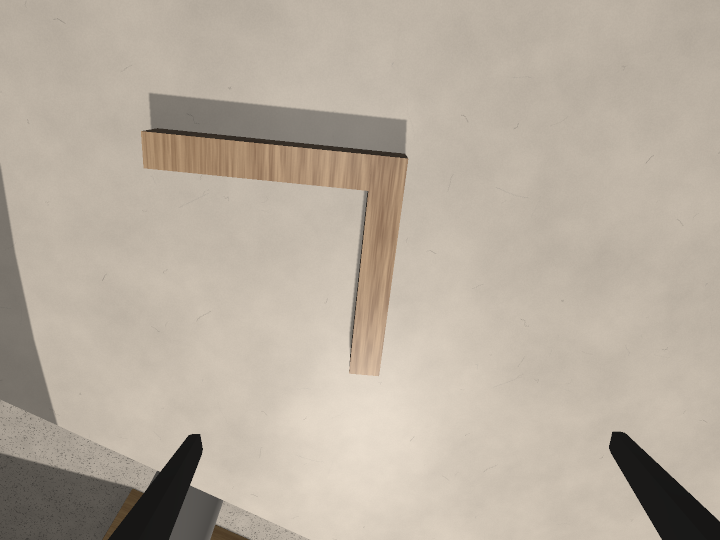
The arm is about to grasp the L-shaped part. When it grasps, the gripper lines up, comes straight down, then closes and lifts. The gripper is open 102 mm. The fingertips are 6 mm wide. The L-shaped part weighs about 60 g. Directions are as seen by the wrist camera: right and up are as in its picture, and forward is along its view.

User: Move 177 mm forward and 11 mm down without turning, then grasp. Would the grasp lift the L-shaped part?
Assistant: Yes

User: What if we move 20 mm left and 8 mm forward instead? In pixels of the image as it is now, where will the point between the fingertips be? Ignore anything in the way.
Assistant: [328, 429]

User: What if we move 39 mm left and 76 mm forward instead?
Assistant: [293, 372]
